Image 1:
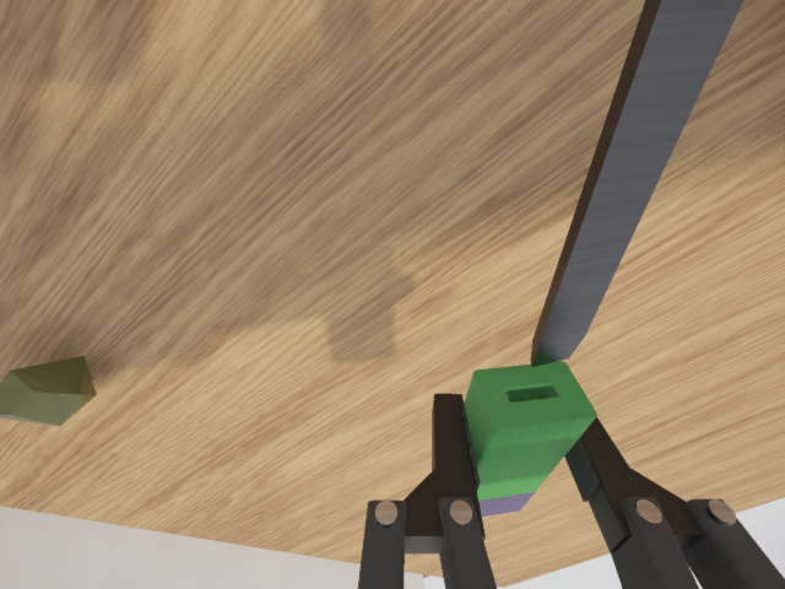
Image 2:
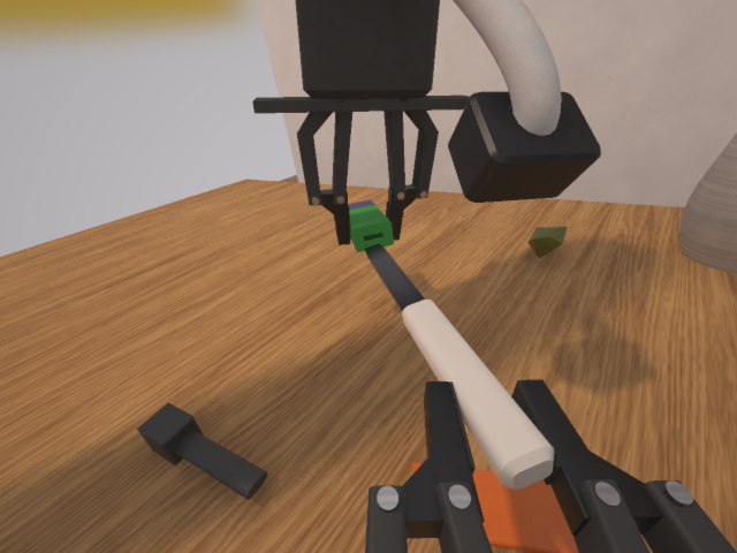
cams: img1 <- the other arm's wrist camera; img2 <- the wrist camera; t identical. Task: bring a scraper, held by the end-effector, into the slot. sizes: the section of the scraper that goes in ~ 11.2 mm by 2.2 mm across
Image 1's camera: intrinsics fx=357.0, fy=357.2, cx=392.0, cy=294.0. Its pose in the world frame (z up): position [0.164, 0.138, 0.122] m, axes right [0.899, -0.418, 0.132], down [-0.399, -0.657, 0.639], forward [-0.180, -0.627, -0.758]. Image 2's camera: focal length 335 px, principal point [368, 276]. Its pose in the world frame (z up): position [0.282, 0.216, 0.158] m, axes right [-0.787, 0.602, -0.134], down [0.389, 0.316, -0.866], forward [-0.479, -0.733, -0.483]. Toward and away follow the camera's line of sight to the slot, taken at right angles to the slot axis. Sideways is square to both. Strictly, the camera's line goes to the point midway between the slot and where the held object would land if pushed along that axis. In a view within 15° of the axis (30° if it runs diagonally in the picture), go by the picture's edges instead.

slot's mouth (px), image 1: [532, 392]
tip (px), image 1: [549, 361]
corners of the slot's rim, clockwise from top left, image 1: [505, 389], [553, 384], [559, 395], [510, 401]
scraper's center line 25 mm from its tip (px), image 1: [584, 274]
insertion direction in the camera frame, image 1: [-0.03, 0.74, 0.67]
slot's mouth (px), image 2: [373, 237]
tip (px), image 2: [371, 246]
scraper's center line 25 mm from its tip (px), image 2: [383, 263]
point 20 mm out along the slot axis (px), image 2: [380, 248]
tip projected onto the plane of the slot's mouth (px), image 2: [369, 242]
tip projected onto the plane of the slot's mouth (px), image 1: [539, 380]
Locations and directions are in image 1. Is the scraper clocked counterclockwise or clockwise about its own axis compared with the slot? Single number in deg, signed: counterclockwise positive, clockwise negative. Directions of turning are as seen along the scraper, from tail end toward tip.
6
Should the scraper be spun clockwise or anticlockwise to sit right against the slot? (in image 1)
clockwise
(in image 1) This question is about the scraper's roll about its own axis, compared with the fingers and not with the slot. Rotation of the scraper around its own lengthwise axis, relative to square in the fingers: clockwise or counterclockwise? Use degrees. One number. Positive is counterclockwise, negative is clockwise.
14
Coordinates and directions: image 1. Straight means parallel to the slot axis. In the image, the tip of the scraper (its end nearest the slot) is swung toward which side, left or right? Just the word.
right
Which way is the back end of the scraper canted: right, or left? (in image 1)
It's canted left.
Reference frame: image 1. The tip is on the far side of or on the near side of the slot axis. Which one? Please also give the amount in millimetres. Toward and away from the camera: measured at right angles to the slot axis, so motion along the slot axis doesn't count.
4.4 mm to the far side
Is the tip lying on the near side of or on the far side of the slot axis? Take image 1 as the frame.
far side
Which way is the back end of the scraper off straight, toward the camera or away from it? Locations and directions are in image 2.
Away from the camera, by 3°.
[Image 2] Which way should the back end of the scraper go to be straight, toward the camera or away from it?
Toward the camera, by 3°.
